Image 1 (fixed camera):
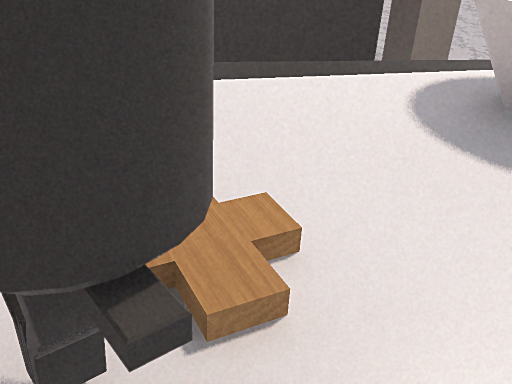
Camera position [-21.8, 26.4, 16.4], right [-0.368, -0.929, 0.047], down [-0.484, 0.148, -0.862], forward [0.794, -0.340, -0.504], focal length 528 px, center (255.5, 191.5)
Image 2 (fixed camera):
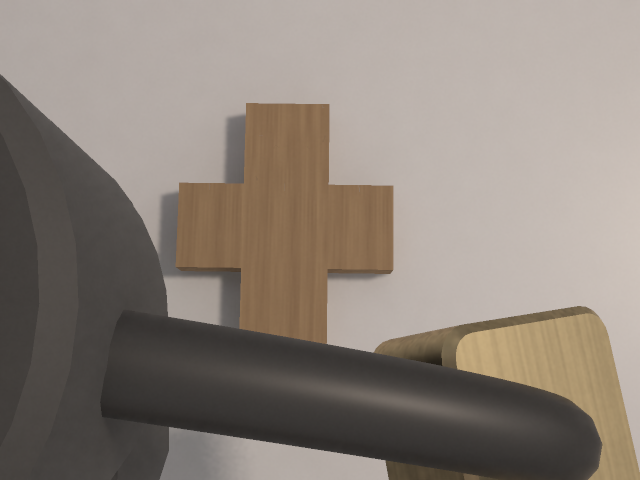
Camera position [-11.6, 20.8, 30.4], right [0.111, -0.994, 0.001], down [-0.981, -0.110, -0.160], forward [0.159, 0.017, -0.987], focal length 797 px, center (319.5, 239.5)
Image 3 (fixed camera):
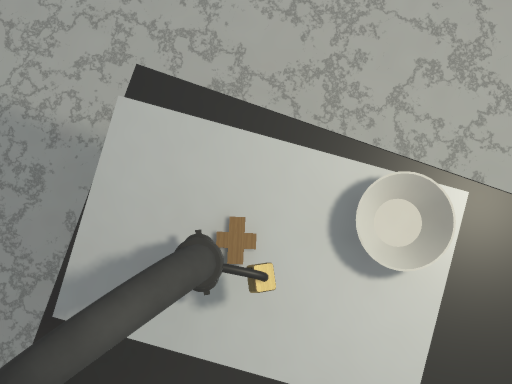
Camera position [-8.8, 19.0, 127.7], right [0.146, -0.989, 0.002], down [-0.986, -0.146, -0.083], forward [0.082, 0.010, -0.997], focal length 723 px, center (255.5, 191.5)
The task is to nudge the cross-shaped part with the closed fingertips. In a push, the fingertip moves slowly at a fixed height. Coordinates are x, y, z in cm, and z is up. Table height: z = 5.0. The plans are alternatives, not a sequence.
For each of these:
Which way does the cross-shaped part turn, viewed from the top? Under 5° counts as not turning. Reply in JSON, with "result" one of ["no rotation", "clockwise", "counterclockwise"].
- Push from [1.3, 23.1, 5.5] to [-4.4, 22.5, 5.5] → {"result": "no rotation"}
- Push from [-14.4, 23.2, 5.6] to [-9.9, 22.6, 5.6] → {"result": "no rotation"}
